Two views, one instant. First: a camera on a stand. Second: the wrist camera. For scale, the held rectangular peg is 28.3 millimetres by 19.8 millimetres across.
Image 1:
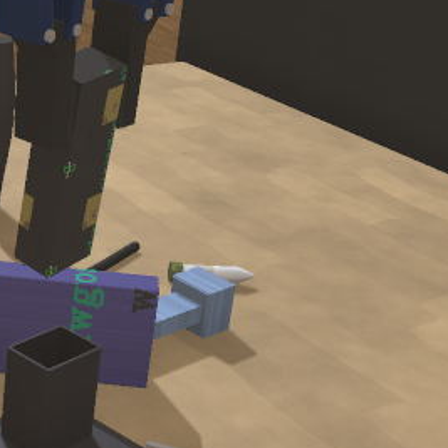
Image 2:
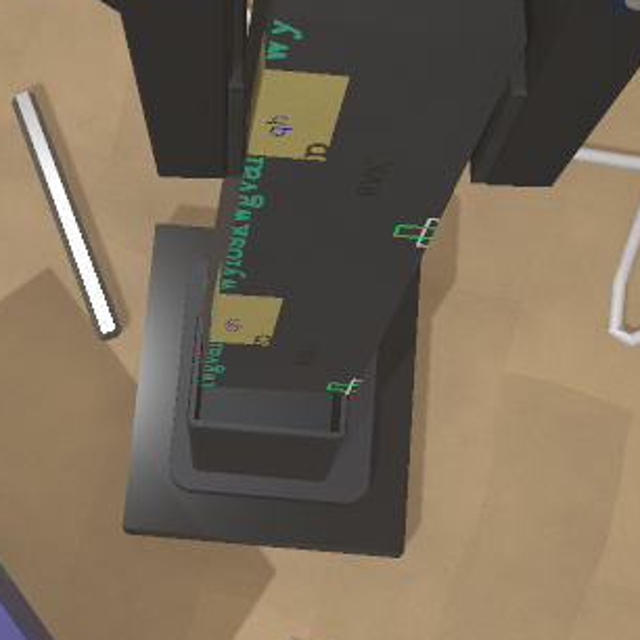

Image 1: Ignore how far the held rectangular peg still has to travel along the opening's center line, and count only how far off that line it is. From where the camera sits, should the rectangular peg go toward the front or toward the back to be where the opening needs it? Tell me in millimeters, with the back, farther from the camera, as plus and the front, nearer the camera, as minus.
-4.2 mm

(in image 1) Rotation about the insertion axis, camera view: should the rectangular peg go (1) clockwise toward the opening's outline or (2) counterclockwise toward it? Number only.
1

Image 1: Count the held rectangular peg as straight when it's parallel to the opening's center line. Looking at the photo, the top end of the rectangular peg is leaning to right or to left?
right

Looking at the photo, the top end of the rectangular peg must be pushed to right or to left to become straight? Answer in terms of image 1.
left

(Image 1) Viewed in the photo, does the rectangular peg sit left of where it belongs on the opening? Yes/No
Yes

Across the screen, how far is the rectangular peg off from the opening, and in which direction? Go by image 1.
4.9 mm to the left

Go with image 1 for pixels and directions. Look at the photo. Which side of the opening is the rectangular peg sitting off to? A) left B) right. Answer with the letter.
A

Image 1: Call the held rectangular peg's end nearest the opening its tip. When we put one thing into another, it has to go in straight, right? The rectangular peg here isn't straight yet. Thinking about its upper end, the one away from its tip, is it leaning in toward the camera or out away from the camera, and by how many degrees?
In toward the camera, 10 degrees.

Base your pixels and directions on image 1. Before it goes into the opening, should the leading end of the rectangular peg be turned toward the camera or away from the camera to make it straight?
toward
